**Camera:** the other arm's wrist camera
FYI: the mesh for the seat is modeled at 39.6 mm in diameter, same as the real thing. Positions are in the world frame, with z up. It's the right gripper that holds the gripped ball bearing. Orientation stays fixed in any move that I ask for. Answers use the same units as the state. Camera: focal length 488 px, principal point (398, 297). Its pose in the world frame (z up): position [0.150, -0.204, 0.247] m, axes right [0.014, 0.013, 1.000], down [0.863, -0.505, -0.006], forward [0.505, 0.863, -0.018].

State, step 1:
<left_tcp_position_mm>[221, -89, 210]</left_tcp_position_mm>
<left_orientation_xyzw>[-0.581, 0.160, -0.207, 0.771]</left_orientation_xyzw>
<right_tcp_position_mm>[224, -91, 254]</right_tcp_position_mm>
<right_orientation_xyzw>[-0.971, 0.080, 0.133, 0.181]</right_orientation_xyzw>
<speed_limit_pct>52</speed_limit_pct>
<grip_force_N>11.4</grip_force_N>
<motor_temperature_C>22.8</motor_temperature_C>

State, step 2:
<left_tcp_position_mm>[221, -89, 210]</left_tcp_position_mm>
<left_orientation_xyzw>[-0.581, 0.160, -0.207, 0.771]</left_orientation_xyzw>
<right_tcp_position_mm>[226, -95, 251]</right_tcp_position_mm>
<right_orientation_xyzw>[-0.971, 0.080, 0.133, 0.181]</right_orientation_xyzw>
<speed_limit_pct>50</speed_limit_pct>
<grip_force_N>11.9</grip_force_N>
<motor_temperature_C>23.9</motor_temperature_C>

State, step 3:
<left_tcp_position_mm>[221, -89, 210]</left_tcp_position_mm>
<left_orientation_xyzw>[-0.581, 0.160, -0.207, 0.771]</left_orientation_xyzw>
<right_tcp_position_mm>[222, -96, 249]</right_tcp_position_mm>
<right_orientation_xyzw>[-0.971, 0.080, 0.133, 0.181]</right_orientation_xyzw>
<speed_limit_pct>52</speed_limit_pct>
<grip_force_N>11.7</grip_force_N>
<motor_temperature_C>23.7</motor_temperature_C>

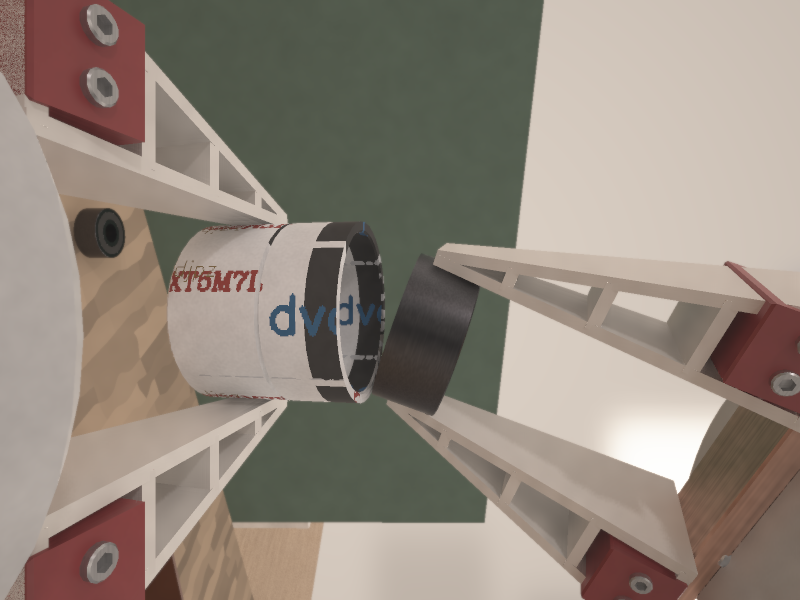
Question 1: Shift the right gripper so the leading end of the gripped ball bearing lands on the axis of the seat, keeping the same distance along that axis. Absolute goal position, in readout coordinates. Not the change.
[216, -101, 248]
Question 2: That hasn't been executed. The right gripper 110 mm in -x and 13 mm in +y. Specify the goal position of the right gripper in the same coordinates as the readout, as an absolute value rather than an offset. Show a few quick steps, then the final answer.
Now at [222, -96, 249]
Move by [-110, 13, 0]
x: 222 - 110 = 112
y: -96 + 13 = -83
z: 249 + 0 = 249
Answer: [112, -83, 249]
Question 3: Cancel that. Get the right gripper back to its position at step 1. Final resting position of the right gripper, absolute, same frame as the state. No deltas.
[224, -91, 254]
